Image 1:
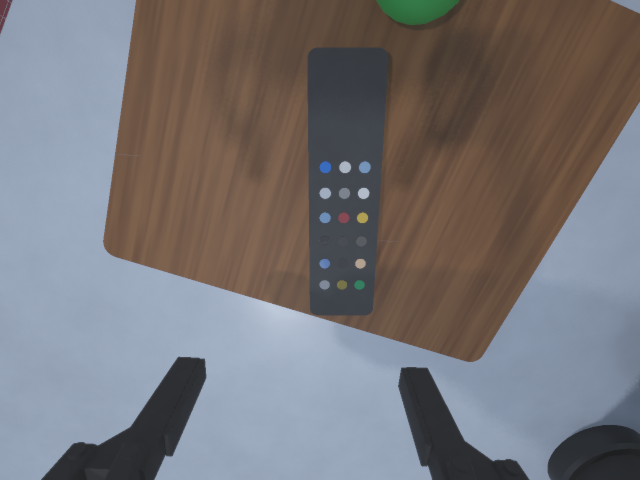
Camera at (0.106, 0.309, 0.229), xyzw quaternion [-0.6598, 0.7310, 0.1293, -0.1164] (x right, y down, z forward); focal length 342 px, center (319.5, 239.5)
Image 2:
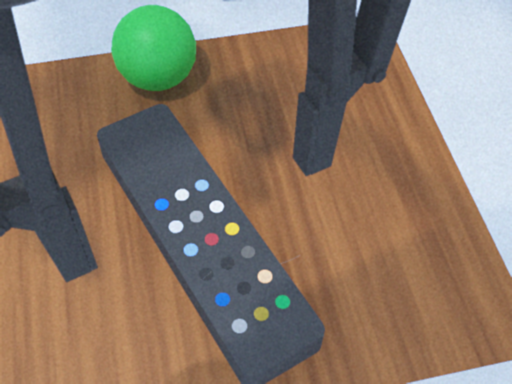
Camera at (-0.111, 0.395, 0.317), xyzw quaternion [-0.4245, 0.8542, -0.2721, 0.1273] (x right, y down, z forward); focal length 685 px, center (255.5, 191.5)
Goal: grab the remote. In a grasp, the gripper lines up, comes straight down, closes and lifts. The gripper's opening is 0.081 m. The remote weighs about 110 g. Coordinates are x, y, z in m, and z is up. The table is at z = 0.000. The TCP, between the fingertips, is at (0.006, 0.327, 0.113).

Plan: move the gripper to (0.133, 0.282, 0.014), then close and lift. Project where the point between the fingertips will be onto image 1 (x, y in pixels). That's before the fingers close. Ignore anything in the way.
(363, 58)

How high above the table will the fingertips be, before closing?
0.014 m

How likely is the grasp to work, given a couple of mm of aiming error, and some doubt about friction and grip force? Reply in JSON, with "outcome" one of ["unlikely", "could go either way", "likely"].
{"outcome": "likely"}

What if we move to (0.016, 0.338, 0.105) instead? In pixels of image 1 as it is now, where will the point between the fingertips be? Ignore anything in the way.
(275, 343)

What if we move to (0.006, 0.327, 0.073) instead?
(306, 318)
